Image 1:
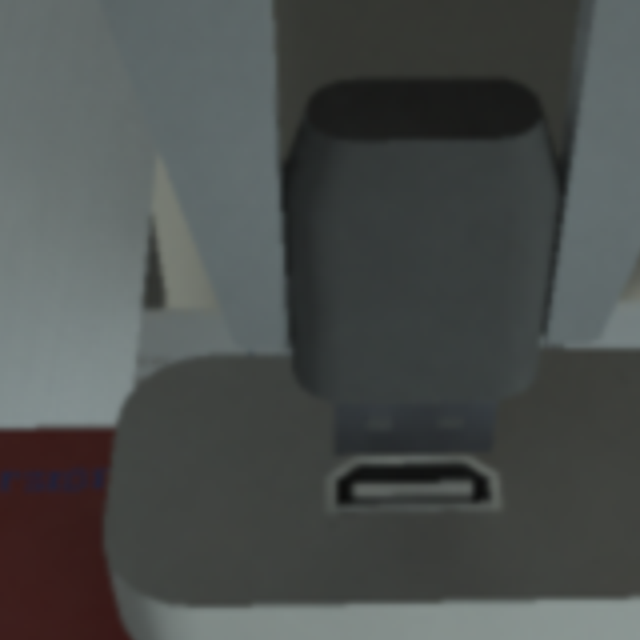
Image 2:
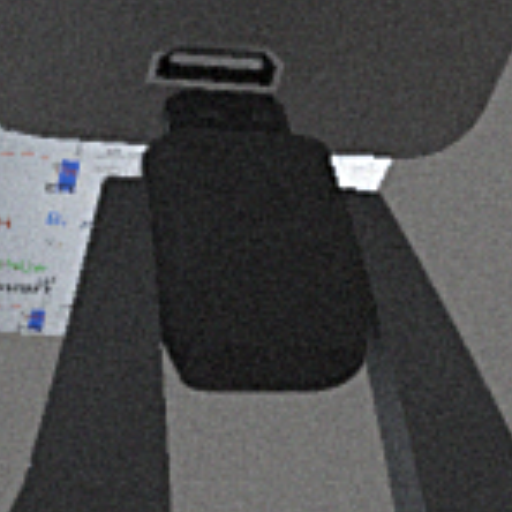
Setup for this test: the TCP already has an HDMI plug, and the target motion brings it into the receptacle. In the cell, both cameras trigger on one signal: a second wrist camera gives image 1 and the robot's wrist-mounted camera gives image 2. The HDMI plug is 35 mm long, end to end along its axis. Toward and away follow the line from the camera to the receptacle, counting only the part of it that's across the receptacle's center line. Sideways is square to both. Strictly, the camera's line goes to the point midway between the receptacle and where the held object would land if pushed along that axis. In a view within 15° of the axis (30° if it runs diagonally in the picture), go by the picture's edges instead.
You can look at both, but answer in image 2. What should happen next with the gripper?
It's lined up and straight, so push it straight in.
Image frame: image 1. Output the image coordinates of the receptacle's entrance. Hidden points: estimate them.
(412, 483)
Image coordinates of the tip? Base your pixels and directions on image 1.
(412, 436)
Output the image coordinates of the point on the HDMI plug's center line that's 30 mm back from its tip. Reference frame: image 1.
(422, 163)
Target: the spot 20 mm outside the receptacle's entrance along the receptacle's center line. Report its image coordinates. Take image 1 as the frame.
(419, 329)
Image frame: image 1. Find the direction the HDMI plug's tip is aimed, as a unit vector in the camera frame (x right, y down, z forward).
[0.00, 0.64, 0.77]
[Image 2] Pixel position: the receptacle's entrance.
(218, 65)
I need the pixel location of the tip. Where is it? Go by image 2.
(224, 104)
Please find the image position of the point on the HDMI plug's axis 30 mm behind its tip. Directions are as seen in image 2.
(266, 326)
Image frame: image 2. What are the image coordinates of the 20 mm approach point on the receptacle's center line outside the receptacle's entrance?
(244, 190)
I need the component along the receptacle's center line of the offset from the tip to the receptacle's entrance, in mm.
6.8 mm
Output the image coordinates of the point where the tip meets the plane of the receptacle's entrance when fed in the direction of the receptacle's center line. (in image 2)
(215, 66)
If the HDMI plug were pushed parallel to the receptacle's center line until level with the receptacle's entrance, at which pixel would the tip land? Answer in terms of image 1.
(410, 484)
